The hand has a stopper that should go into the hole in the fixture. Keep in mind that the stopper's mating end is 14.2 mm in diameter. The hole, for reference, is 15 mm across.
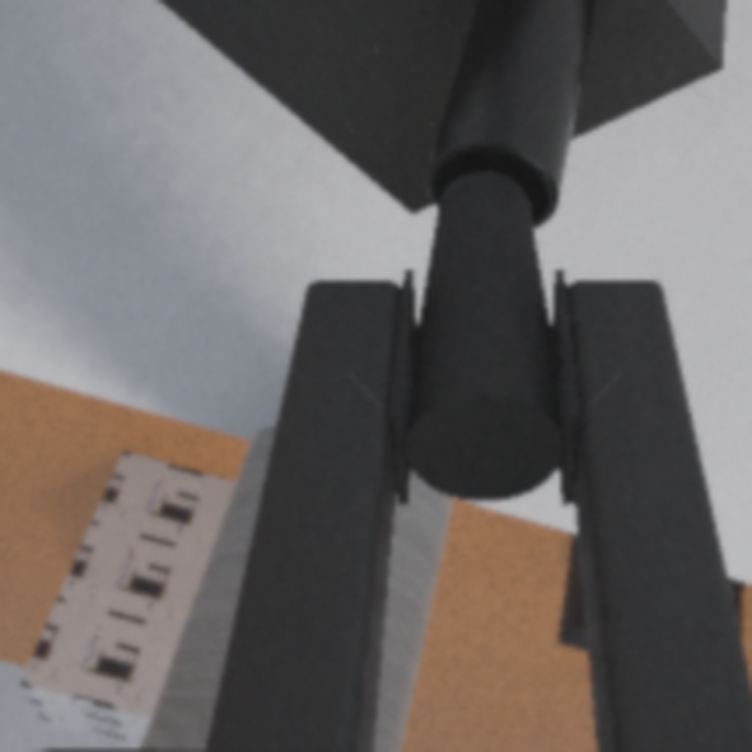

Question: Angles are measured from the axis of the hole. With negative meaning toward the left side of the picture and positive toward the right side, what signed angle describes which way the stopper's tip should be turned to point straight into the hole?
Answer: +8°
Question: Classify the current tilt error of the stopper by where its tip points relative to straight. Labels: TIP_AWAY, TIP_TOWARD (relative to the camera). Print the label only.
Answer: TIP_AWAY
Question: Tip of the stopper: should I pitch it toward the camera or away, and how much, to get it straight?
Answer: Toward, 16°
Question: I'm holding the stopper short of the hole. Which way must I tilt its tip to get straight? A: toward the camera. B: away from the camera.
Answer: A
